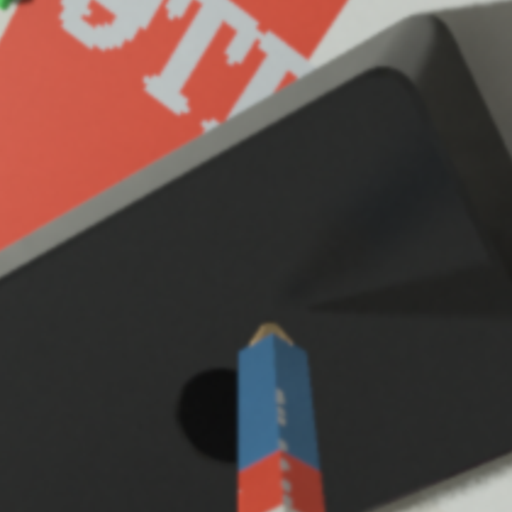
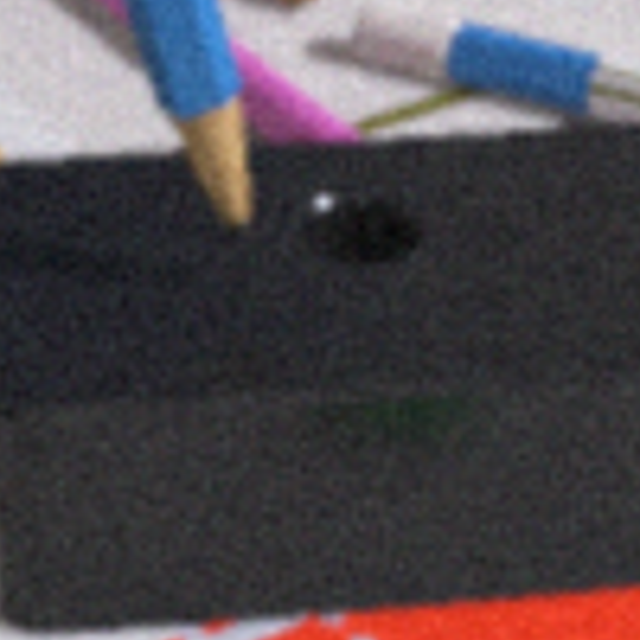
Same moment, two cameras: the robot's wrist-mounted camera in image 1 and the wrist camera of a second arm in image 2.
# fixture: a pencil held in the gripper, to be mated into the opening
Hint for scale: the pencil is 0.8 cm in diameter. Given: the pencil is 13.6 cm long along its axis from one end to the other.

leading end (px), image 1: (269, 322)
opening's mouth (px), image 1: (225, 418)
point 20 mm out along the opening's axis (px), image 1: (180, 491)
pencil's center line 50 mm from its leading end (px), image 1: (279, 491)
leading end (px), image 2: (247, 253)
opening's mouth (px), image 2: (359, 228)
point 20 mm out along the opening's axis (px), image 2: (365, 47)
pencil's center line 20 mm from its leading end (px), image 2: (191, 67)
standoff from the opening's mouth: 3.6 mm
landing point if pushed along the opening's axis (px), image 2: (247, 285)
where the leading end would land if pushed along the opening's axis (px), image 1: (276, 311)
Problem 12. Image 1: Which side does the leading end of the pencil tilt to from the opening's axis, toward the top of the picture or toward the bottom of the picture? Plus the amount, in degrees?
down, 5°
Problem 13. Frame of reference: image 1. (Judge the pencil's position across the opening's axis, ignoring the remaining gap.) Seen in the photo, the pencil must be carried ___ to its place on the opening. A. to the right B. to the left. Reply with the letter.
B
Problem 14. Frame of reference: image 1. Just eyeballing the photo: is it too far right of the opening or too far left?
It's too far right.
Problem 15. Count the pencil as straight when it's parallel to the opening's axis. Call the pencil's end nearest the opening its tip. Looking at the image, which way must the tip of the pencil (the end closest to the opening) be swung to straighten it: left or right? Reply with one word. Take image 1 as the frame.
right
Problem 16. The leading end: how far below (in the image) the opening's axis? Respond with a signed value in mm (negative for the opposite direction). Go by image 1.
-13.8
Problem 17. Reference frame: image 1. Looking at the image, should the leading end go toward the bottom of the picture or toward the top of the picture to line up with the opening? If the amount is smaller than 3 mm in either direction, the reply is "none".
down
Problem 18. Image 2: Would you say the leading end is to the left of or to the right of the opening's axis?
left
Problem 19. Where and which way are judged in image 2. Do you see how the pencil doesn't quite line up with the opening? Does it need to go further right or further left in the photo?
It needs to go further right.
